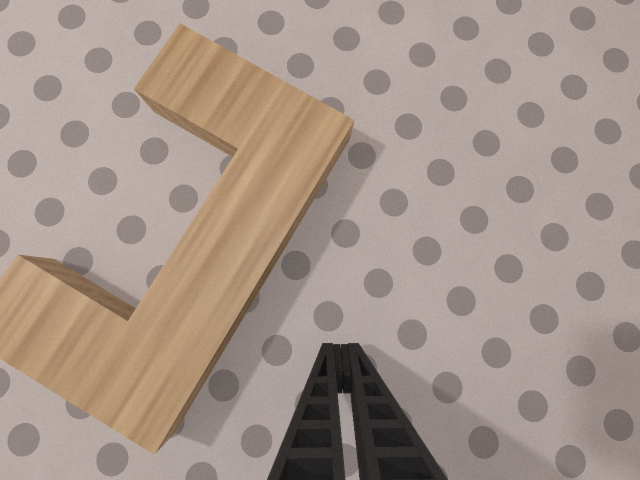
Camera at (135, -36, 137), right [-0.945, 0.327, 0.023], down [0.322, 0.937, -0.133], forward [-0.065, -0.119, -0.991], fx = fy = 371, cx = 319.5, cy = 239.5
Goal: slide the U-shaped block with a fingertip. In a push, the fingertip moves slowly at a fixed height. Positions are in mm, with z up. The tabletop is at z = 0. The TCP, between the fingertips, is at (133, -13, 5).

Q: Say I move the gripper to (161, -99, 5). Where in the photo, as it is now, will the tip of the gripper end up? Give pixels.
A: (189, 150)

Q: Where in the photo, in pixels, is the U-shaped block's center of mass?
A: (193, 235)

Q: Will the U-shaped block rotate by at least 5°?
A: Yes.

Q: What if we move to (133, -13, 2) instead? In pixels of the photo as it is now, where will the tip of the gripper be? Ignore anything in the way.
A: (339, 351)

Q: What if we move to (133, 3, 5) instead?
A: (355, 396)
